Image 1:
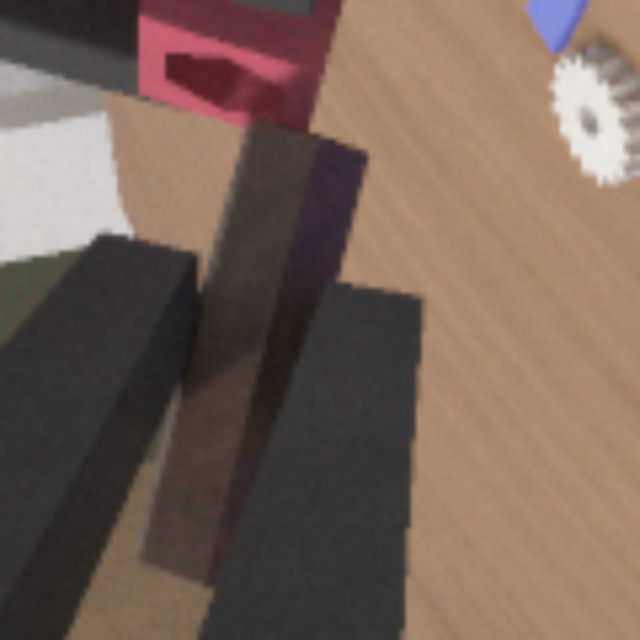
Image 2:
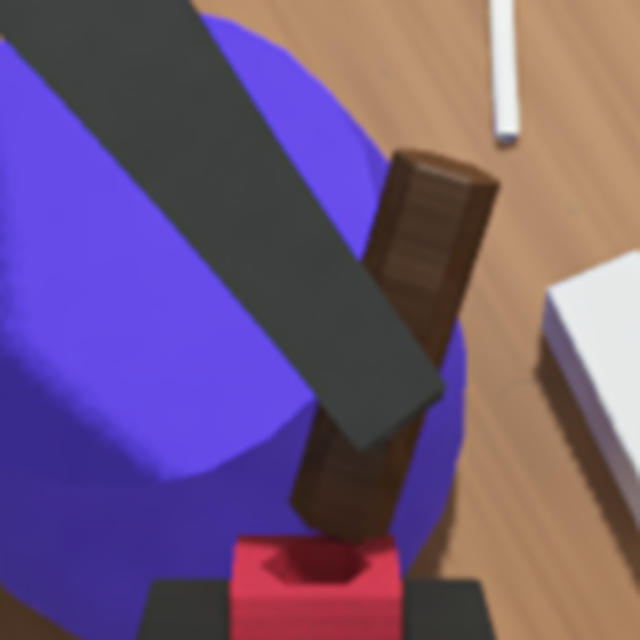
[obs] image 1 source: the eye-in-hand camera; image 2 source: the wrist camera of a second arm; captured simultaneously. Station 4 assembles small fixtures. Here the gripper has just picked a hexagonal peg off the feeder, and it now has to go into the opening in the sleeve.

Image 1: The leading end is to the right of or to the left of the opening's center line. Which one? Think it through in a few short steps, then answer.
Leading end at (307, 137), opening at (225, 85)
Gap along the axis ≈ 1.4 mm
Pushed straight in, it lands at (312, 121)
Its miss has a component of 93.6 px right
Scale that way ≈ 13.66 px/mm
Offset = 93.6 / 13.66 = 6.9 mm
Final answer: Right

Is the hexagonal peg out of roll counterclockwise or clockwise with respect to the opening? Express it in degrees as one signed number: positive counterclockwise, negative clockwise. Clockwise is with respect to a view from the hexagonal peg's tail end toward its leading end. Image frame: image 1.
-9

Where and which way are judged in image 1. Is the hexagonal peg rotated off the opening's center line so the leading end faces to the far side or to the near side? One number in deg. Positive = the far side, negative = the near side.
-16
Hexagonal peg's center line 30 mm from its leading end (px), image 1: (211, 509)
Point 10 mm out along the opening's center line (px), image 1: (188, 203)
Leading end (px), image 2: (337, 521)
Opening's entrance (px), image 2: (316, 564)
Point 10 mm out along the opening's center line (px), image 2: (316, 461)
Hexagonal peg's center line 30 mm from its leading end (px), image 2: (430, 220)
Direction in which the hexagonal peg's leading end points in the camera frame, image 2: [-0.27, 0.91, 0.32]
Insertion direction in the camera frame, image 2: [0.00, 0.94, 0.33]
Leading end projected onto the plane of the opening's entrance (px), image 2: (336, 535)

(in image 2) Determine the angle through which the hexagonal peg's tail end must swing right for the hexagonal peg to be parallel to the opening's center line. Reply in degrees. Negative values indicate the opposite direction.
-16

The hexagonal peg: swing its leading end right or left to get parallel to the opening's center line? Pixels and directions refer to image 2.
Right

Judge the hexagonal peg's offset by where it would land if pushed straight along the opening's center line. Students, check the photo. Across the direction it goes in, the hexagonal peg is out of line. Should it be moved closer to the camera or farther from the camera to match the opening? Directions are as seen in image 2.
Closer
